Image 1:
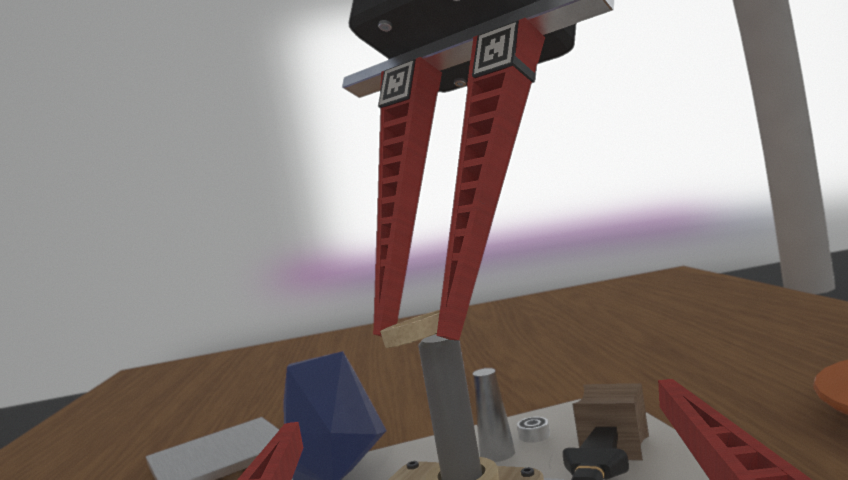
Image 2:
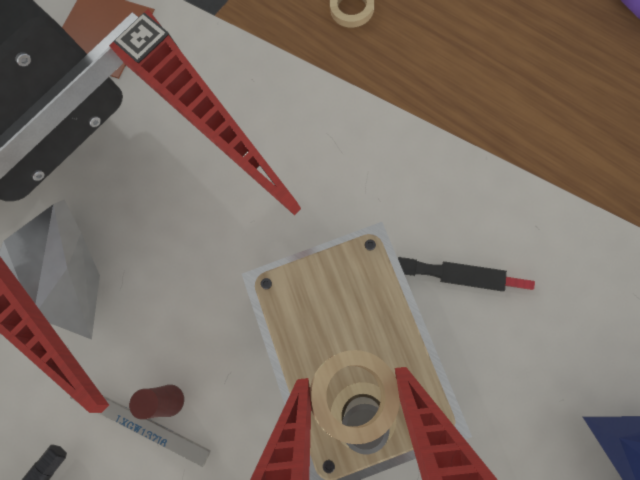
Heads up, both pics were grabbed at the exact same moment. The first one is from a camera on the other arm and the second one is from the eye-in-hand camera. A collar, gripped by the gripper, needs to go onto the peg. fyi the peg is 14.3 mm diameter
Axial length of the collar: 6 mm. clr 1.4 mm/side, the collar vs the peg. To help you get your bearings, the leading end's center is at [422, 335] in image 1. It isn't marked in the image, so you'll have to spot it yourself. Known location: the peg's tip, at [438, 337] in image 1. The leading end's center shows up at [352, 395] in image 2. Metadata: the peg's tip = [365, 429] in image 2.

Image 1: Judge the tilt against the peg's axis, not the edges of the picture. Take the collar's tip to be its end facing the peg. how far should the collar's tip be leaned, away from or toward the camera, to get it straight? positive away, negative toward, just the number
+8°
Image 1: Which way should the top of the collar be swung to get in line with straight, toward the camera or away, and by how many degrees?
Toward the camera, 8°
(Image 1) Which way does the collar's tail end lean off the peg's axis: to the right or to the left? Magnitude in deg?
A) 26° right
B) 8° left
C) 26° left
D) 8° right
B
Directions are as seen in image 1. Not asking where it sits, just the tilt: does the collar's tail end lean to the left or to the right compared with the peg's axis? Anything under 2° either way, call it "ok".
left
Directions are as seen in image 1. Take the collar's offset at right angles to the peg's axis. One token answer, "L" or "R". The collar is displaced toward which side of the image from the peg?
L
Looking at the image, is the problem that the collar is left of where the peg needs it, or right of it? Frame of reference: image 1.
It's left of it.
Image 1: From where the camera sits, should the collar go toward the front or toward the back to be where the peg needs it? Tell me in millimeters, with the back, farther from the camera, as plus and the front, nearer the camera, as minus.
+9 mm
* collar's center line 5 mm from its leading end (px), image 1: [417, 320]
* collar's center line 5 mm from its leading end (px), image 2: [355, 396]
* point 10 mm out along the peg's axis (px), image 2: [366, 432]
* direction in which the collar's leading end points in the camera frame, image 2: [-0.13, 0.28, 0.95]
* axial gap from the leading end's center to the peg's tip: 4 mm
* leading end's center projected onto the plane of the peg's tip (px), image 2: [352, 395]
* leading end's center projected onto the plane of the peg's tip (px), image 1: [424, 346]
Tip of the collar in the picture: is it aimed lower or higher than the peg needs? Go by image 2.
lower
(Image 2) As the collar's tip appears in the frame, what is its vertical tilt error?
Tip tilted down
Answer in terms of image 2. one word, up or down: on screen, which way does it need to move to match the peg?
down
